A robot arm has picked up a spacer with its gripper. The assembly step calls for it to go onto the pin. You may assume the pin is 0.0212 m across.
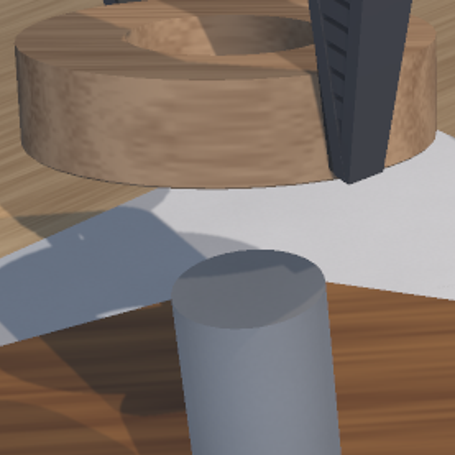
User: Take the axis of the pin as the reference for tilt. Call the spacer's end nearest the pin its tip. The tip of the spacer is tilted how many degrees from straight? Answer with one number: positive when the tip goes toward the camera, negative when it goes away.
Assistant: +13°
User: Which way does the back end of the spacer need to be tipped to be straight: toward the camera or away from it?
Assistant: The back end needs to be tipped toward the camera.
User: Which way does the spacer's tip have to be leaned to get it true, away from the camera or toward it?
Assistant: Away
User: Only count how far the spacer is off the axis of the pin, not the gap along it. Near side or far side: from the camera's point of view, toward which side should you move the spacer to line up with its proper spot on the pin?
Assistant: Near side
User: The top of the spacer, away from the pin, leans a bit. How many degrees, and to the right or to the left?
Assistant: 4° to the right
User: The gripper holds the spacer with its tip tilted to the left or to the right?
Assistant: The tip is tilted to the left.
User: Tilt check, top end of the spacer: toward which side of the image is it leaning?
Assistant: Right
